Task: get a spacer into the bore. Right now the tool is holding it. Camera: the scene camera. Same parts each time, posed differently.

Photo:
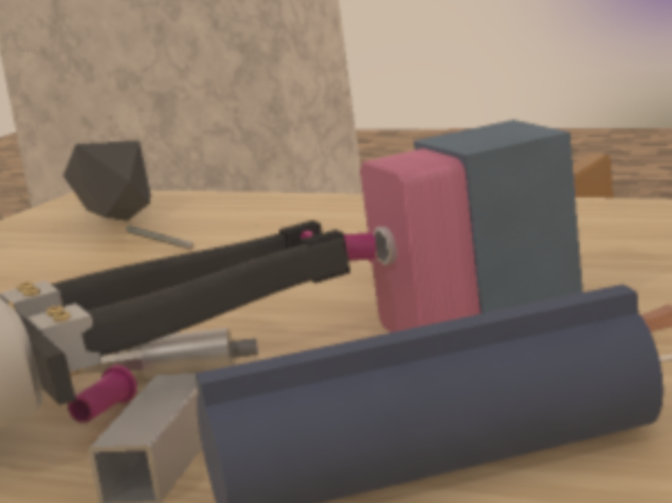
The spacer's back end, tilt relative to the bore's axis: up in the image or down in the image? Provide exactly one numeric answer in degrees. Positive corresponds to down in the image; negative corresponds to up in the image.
-9
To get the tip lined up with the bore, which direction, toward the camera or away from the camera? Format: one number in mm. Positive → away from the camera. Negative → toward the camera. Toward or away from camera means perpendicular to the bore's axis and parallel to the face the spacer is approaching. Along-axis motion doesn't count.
-4.7
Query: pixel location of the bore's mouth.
(381, 246)
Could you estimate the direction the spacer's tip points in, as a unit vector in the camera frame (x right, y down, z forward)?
[0.94, -0.10, 0.34]

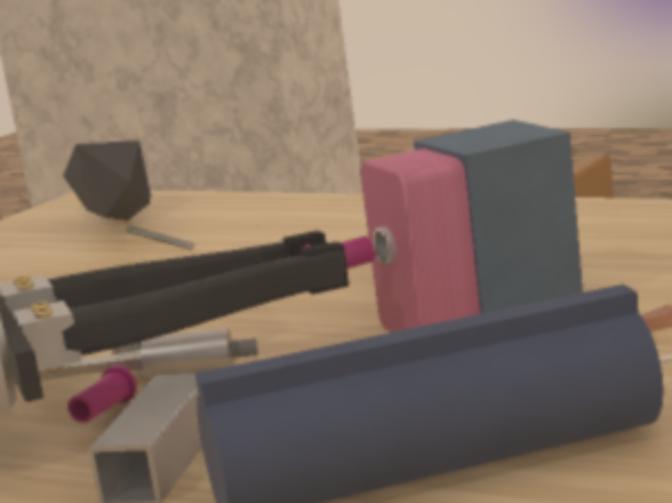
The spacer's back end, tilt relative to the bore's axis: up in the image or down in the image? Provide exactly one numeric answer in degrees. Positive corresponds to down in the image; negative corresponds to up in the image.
2
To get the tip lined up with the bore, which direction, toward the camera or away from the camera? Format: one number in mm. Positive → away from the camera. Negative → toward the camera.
-1.7
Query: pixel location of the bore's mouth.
(381, 246)
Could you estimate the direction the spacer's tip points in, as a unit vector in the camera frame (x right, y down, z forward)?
[0.81, -0.27, 0.52]

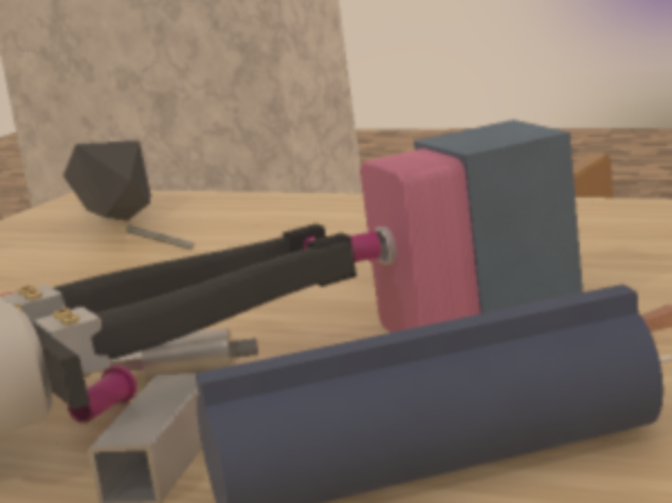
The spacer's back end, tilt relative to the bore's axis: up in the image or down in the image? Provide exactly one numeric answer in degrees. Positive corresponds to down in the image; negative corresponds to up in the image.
-2
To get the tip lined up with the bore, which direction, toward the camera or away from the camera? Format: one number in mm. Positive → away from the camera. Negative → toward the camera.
0.9
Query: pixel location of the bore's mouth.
(381, 246)
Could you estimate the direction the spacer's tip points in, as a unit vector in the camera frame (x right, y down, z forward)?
[0.89, -0.21, 0.40]

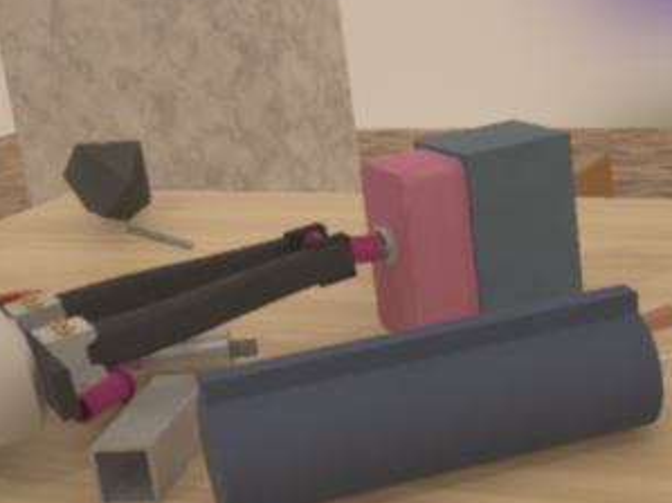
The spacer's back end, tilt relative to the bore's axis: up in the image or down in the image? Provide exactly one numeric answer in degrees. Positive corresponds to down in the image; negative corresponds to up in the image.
-10
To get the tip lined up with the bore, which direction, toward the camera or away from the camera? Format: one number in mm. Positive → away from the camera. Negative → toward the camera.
0.0
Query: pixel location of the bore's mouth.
(381, 246)
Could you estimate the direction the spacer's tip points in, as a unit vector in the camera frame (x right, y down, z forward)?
[0.86, -0.08, 0.51]

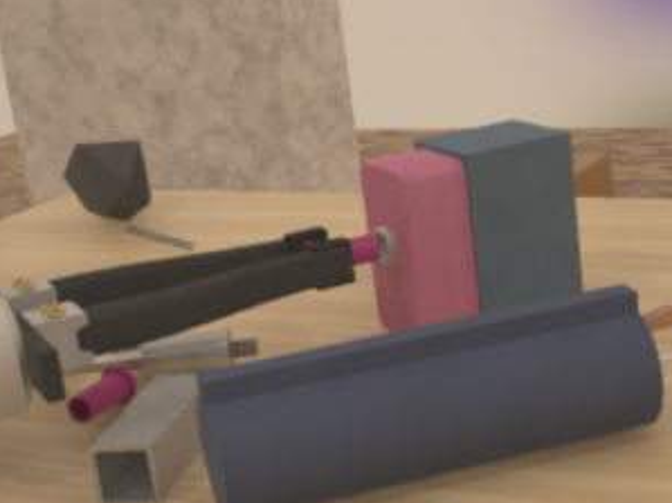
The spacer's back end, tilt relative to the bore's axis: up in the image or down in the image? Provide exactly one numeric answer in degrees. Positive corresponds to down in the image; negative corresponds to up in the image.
0
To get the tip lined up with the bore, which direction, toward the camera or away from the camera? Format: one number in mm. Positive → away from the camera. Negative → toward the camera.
7.4
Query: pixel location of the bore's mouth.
(381, 246)
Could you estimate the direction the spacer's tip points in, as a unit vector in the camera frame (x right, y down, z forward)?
[0.87, -0.25, 0.43]

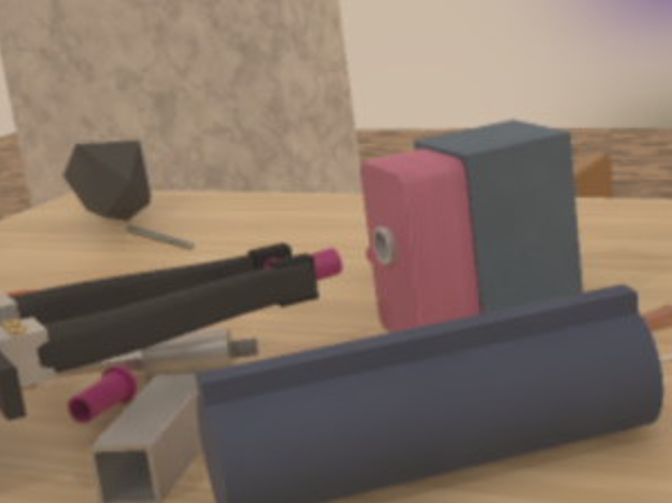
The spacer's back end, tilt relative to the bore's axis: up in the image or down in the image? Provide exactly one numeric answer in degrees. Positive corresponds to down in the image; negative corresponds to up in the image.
2
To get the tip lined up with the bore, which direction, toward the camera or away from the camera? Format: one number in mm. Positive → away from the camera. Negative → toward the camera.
-2.5
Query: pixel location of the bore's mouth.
(381, 246)
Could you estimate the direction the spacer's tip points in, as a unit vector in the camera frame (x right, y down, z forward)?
[0.80, -0.28, 0.53]

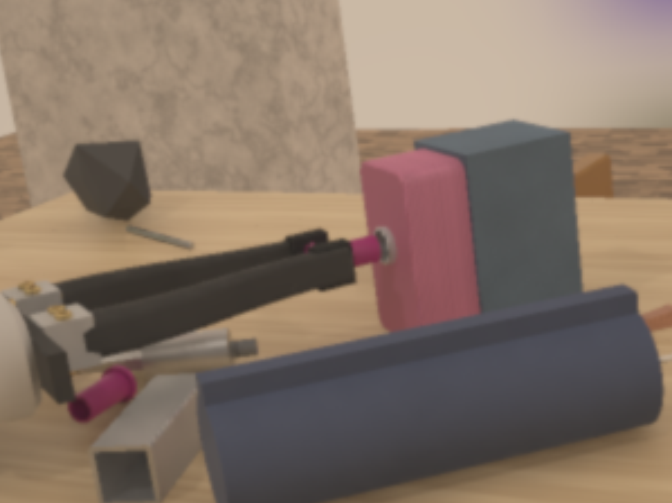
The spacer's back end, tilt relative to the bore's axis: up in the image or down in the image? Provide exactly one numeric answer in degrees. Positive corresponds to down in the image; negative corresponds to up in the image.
0
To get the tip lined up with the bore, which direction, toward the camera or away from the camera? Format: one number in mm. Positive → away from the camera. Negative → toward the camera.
0.0
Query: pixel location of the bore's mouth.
(381, 246)
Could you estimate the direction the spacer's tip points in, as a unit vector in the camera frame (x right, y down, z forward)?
[0.87, -0.25, 0.43]

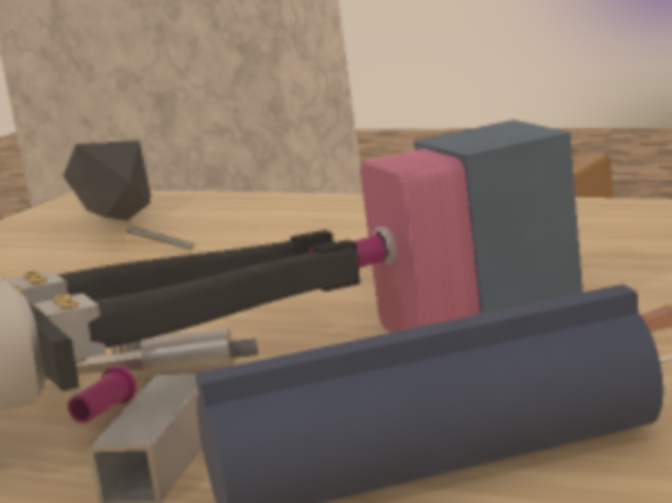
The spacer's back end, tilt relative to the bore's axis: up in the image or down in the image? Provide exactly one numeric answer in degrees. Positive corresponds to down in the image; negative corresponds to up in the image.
2
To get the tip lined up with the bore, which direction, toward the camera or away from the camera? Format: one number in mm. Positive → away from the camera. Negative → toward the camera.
-1.8
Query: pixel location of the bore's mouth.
(381, 246)
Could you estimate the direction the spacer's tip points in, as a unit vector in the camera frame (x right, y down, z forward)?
[0.86, -0.29, 0.42]
